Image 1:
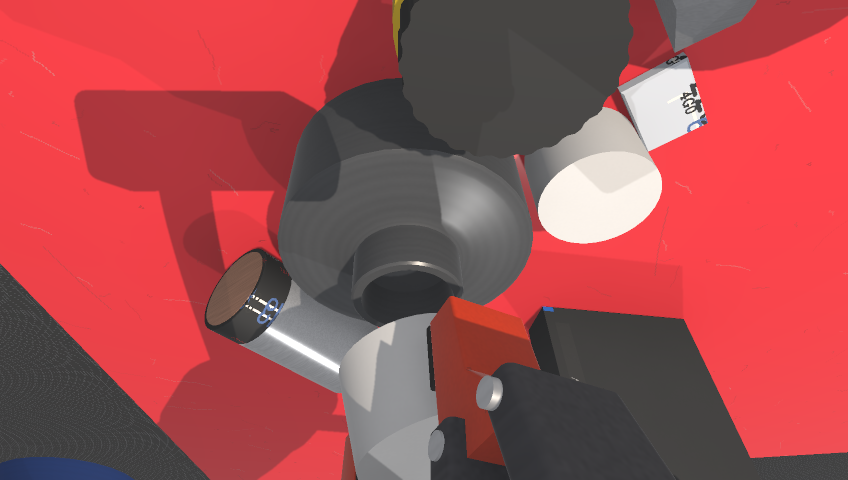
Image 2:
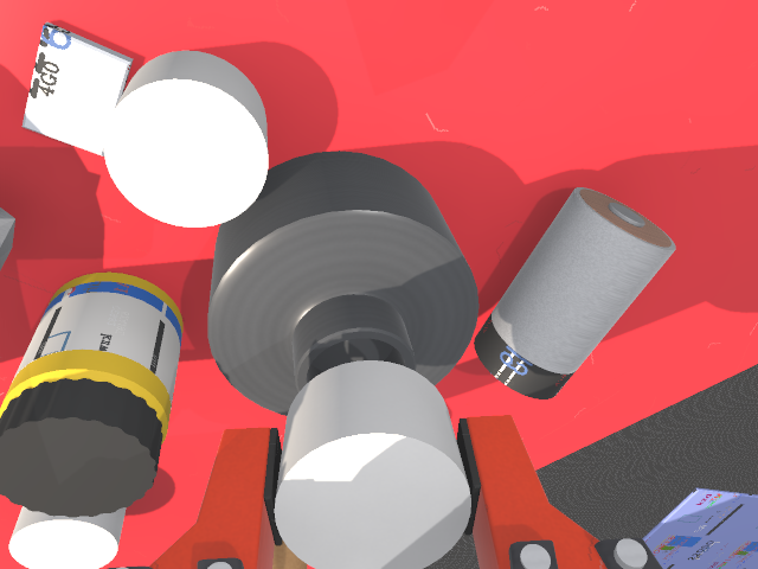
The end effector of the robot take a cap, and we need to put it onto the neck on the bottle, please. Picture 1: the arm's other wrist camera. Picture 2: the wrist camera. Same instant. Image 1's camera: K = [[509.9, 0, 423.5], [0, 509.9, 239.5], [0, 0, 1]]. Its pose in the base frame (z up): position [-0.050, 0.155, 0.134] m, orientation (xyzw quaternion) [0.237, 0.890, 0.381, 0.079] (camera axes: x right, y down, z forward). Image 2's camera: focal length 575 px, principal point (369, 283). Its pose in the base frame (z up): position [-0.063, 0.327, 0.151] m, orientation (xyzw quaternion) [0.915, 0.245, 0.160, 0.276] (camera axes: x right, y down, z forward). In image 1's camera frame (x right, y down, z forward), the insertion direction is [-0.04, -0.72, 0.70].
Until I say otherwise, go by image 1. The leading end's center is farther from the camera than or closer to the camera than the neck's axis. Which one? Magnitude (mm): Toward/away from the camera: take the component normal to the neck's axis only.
0.5 mm farther
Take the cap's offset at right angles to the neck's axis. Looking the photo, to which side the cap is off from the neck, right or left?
Right
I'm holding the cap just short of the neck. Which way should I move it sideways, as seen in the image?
Left.
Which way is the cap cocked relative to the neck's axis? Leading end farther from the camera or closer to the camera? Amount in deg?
0 degrees
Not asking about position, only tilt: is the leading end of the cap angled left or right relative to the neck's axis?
left
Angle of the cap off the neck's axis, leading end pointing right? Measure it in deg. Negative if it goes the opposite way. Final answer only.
-13
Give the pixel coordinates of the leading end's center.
(412, 359)
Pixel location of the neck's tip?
(407, 300)
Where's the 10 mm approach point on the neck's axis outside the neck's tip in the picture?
(408, 332)
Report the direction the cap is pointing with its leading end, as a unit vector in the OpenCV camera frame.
[-0.27, -0.69, 0.67]
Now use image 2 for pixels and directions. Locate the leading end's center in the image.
(368, 429)
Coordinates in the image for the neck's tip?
(356, 376)
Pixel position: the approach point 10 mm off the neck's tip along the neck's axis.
(362, 407)
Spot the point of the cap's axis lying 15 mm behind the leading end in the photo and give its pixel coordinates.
(371, 479)
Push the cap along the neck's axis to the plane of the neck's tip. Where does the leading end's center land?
(357, 373)
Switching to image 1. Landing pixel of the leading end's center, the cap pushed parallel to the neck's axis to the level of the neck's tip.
(411, 301)
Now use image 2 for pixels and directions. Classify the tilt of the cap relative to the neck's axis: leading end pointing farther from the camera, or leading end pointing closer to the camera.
farther
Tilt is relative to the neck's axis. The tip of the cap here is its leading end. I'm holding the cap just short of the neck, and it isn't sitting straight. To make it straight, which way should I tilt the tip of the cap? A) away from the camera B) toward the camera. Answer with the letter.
B
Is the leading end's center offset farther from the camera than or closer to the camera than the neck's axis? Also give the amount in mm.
1.0 mm closer
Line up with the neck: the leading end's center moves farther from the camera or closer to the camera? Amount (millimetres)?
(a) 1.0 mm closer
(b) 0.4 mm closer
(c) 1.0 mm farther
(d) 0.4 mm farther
c
